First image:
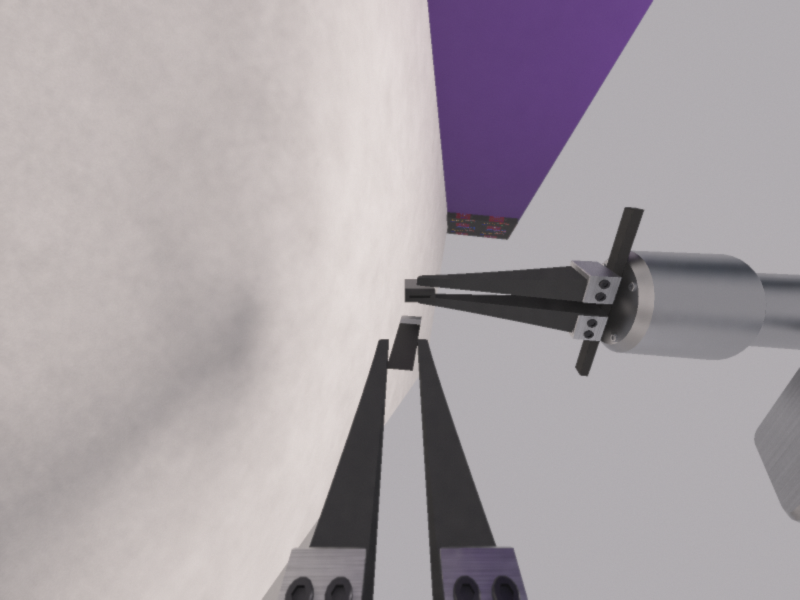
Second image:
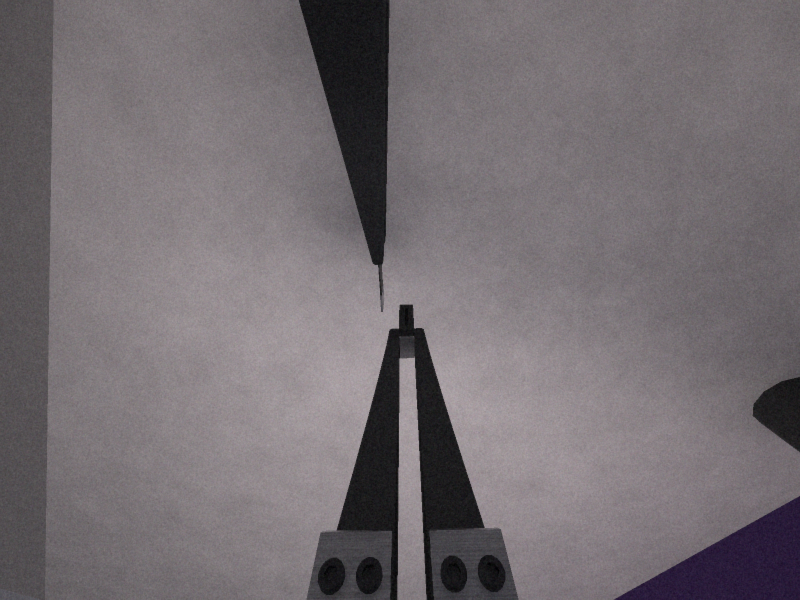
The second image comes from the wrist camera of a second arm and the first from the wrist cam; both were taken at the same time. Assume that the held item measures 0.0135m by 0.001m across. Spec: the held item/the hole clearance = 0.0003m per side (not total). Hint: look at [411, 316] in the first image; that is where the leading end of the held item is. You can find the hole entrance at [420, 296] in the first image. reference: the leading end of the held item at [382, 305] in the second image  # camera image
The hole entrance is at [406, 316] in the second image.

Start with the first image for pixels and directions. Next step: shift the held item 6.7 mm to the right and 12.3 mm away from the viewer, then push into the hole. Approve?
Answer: Not yet. That move goes the wrong way. Tilt the held item's tail end 8° to the right, pivoting on its tip. Shift the held item 6.7 mm to the right and 12.3 mm toward the viewer. Then push it straight in.
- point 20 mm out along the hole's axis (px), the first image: [421, 310]
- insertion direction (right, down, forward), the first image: [-0.01, -0.42, 0.91]
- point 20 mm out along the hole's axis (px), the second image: [405, 286]
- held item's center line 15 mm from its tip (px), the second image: [381, 281]
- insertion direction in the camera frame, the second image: [0.02, 0.80, 0.61]
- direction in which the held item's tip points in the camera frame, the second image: [0.02, 0.87, 0.49]
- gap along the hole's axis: 3.5 mm
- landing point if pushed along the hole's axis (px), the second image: [383, 310]
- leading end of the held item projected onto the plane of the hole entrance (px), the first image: [411, 314]
